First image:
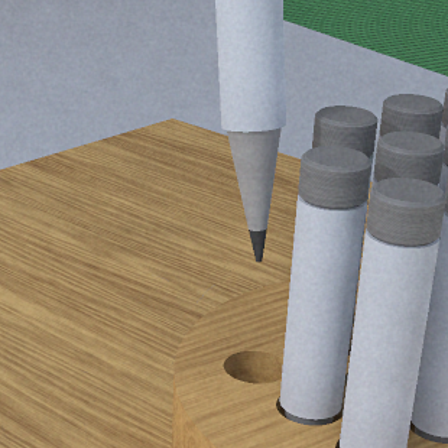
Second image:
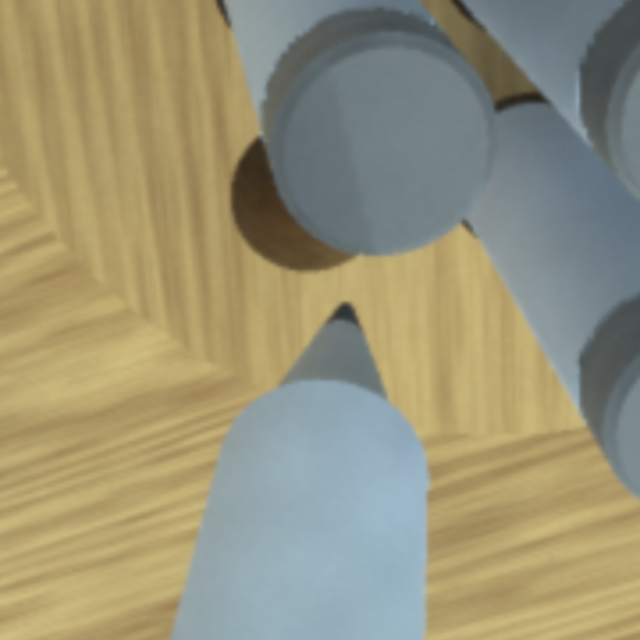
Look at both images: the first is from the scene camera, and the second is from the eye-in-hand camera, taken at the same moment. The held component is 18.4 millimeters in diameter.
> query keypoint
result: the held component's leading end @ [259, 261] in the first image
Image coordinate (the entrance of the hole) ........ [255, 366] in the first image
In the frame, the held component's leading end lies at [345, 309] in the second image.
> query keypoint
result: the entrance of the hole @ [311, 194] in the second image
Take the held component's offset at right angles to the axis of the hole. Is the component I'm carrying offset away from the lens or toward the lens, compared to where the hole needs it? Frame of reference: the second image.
It's offset away from the lens.

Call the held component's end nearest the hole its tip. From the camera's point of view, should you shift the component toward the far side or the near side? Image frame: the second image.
The near side
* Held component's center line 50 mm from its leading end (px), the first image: [252, 90]
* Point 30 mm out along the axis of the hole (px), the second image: [338, 273]
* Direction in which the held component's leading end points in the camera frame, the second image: [0.14, -0.45, 0.88]
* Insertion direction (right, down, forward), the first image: [-0.04, 0.87, 0.49]
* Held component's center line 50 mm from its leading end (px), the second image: [314, 528]
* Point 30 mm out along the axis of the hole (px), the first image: [262, 281]

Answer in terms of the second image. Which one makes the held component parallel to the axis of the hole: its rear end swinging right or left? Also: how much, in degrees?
Right, 9°

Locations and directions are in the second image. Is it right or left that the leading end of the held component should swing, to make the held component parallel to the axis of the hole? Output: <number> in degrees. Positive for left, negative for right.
9
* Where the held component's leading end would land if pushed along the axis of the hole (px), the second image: [311, 207]
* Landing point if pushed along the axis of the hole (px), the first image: [251, 368]
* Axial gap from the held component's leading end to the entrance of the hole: 37.0 mm

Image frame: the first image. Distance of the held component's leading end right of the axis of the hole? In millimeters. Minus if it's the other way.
-1.4

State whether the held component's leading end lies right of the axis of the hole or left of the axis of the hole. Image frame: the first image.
Left
